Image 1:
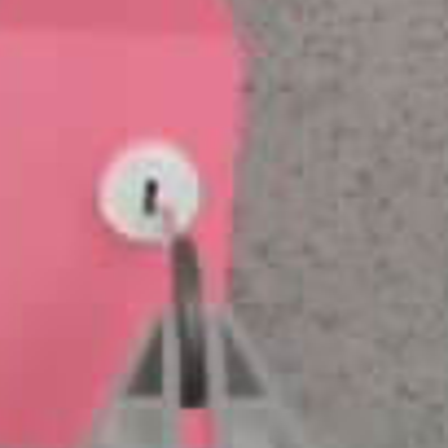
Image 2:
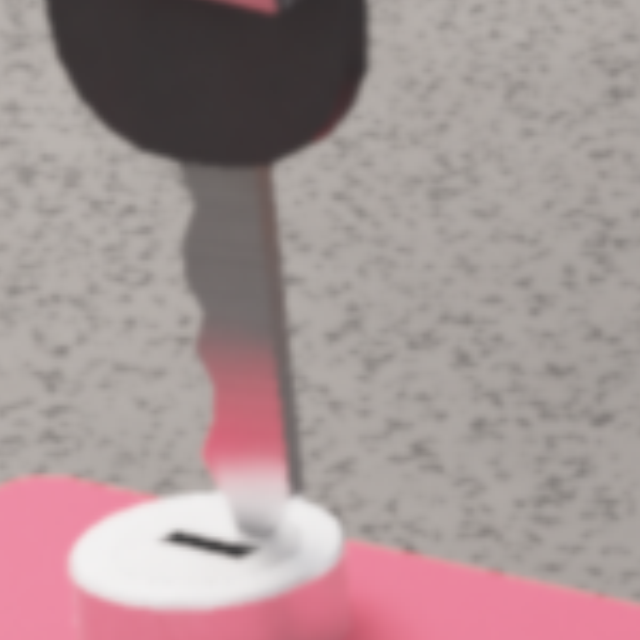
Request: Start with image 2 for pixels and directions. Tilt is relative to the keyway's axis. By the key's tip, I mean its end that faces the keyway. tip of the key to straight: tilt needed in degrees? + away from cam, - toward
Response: +2°
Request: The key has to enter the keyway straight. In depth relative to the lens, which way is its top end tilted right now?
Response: Away from the lens
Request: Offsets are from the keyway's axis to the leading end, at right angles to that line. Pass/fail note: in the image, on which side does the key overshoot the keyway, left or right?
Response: Right
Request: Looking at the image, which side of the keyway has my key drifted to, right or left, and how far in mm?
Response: Right, 3 mm
